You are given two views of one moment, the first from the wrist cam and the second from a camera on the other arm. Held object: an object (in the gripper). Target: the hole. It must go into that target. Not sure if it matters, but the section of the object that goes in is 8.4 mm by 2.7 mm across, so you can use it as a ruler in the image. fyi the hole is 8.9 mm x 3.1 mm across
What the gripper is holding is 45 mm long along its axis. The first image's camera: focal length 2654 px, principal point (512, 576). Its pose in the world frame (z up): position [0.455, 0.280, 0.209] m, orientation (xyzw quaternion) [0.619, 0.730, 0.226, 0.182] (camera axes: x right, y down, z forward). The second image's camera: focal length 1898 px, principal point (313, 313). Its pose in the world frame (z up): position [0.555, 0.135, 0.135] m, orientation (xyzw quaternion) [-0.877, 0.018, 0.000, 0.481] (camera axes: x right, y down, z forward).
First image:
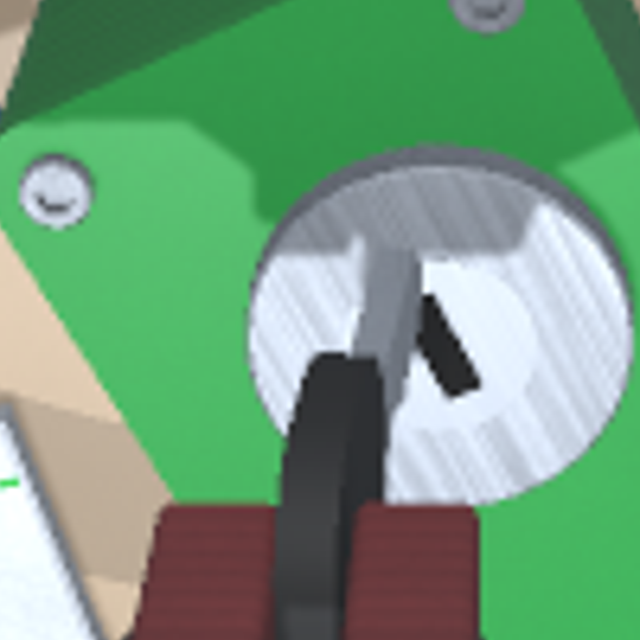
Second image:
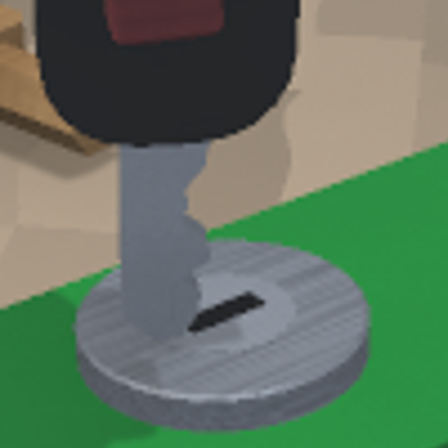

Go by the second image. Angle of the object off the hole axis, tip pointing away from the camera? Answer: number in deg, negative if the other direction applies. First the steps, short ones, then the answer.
If it were straight, the object would be seen about 57° from end-on
It's seen about 51° from end-on
Its back end leans 57 - 51 = 6° toward the camera, so its tip points away from the camera
=> 6
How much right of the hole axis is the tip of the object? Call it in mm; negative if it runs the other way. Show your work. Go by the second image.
Tip at (165, 330), hole at (222, 312)
Gap along the axis ≈ 0.4 mm
Pushed straight in, it lands at (166, 334)
Its miss has a component of 57.4 px left
Scale that way ≈ 10.24 px/mm
Offset = 57.4 / 10.24 = 5.6 mm
=> -5.6
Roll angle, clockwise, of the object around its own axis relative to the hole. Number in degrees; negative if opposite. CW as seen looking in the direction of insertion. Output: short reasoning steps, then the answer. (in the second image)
Across its tip, its midline runs from (152, 332) to (178, 329)
Matched to the hole, that would run from (154, 335) to (176, 326)
So it's rolled about 25° clockwise
=> 25
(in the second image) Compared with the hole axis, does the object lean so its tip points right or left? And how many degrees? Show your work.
Tip at (165, 330)
30 mm back along its center line: (166, 62)
If it were straight, that would be at (146, 46)
The difference has a component of 20.0 px right
At about 11.42 px/mm, that's 20.0 / 11.42 = 1.8 mm
Its back end leans asin(1.8 / 30) = 3° that way, so its tip points left
=> left, 3°
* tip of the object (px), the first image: (403, 278)
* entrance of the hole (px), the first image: (440, 347)
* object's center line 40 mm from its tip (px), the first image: (320, 605)
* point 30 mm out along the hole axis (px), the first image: (436, 569)
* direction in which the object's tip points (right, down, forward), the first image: [0.10, -0.59, 0.80]
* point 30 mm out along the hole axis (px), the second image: (208, 32)
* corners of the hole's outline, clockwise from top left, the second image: (176, 320), (250, 291), (268, 304), (193, 334)
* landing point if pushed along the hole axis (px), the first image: (403, 276)
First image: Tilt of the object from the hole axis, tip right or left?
right
